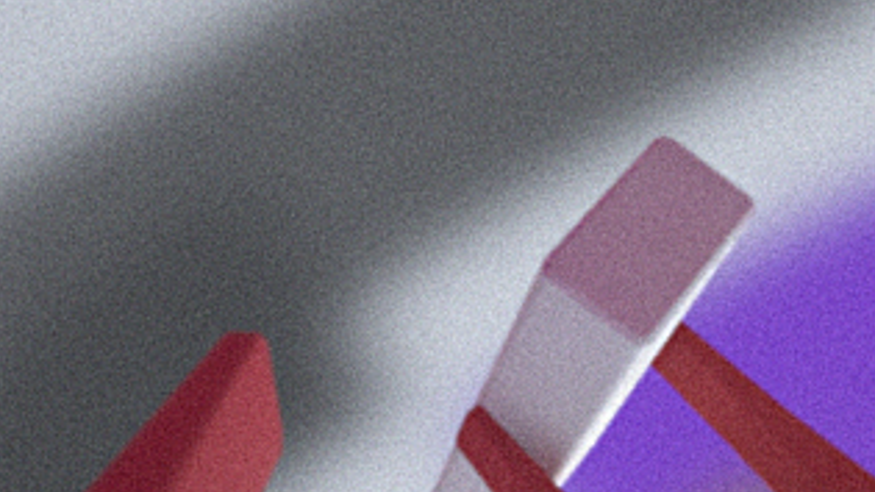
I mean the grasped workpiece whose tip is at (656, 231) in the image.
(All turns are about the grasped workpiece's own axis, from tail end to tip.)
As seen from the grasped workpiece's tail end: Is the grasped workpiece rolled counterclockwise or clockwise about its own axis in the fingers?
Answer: Clockwise

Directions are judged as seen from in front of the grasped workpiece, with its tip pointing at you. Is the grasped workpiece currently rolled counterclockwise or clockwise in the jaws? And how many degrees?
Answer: 11° counterclockwise

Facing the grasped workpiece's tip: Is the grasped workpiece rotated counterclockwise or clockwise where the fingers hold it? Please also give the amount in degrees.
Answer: 11° counterclockwise

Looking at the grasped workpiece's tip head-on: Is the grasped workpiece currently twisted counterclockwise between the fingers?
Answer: Yes
